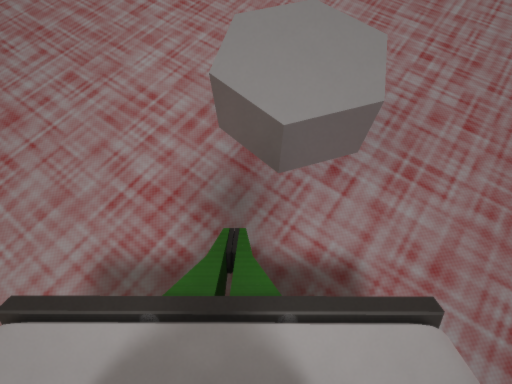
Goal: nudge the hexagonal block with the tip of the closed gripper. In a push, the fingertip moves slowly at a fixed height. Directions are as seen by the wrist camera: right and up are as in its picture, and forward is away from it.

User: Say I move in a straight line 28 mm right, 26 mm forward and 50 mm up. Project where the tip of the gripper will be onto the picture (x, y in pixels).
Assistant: (293, 130)

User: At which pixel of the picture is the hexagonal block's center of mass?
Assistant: (297, 84)

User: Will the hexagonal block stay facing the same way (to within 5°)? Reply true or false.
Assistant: false

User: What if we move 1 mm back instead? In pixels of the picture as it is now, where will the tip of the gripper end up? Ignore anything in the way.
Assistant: (235, 238)

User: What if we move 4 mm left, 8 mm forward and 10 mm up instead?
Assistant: (226, 211)
